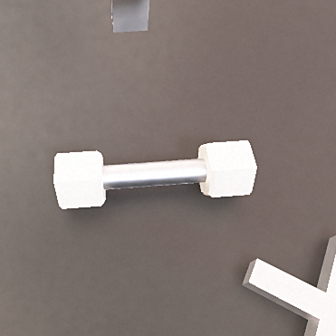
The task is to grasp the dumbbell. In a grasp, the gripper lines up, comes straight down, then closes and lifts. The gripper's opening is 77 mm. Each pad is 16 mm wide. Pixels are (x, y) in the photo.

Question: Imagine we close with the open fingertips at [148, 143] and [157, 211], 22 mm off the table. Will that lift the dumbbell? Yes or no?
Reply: Yes
